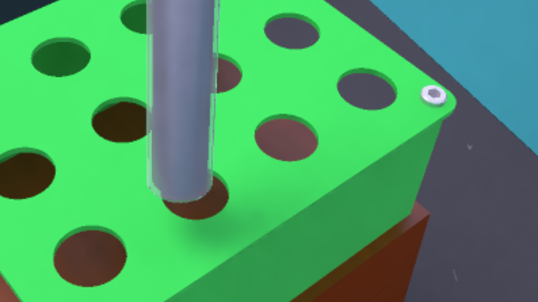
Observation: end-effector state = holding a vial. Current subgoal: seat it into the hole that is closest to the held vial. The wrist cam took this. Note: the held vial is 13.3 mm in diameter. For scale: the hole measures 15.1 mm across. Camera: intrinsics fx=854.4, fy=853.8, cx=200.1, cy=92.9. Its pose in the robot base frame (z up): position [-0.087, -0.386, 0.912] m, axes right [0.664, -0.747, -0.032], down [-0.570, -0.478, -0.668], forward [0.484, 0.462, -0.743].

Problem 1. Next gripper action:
Tilt the vial's tail end 17 degrees closer to the camera, pivoting on its tip. Shift the vial 3.3 mm right and 7.5 mm farther from the camera. Then guide it straight in.
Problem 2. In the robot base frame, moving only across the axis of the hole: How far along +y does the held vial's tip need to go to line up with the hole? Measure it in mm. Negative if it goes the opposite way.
2.3
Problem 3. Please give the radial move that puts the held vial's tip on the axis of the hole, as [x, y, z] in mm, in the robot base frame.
[7.9, 2.3, -0.7]
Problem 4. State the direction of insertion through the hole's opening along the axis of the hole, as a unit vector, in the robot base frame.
[-0.09, 0.02, -1.00]
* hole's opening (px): (195, 192)
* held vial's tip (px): (179, 185)
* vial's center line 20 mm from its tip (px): (181, 99)
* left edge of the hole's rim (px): (160, 190)
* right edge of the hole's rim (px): (229, 193)
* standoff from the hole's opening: 11.2 mm
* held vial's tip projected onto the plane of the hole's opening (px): (178, 219)
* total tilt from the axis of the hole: 17 degrees
